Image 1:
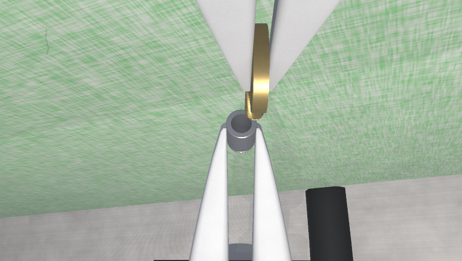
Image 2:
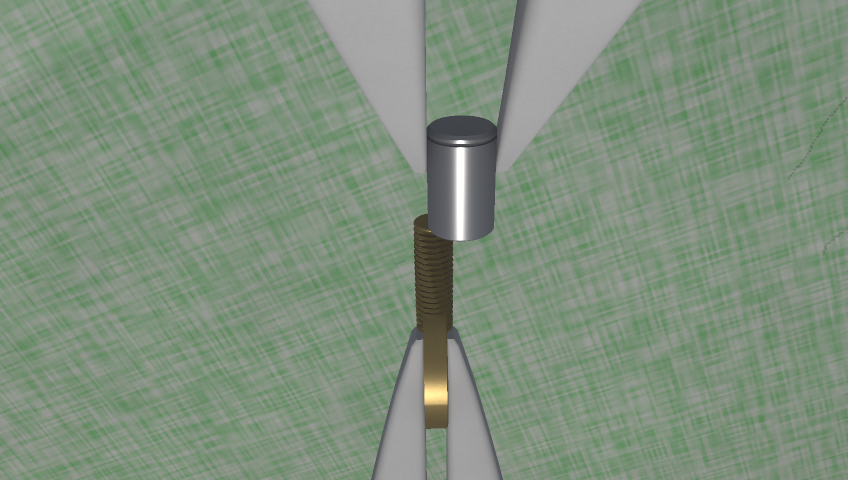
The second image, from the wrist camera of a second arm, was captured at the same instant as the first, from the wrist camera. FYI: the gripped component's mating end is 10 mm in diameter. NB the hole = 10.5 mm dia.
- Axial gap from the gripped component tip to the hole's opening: 1 mm
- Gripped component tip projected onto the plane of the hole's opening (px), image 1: (254, 112)
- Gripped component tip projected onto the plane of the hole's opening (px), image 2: (433, 216)
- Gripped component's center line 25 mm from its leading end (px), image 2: (434, 306)
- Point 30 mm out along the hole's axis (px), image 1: (242, 97)
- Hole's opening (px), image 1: (241, 123)
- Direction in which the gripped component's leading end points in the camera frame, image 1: [0.01, 0.36, 0.93]
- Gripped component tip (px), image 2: (433, 221)
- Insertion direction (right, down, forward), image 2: [-0.02, -0.88, -0.47]
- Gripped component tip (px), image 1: (254, 111)
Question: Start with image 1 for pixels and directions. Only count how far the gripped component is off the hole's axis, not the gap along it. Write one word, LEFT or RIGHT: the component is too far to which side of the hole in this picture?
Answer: RIGHT
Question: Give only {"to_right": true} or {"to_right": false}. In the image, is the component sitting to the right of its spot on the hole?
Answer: {"to_right": true}
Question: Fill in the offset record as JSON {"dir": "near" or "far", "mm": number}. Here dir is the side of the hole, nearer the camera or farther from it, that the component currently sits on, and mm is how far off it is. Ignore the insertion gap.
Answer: {"dir": "far", "mm": 6}
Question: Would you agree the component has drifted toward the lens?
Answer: No
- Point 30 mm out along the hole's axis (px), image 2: (460, 331)
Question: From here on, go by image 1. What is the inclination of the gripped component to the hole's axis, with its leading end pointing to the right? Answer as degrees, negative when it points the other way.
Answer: 0
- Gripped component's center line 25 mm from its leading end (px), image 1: (256, 89)
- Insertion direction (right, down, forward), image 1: [0.01, 0.36, 0.93]
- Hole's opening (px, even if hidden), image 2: (461, 226)
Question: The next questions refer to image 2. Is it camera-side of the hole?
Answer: No.
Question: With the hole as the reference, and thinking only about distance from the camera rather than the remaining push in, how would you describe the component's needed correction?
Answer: Closer to the camera
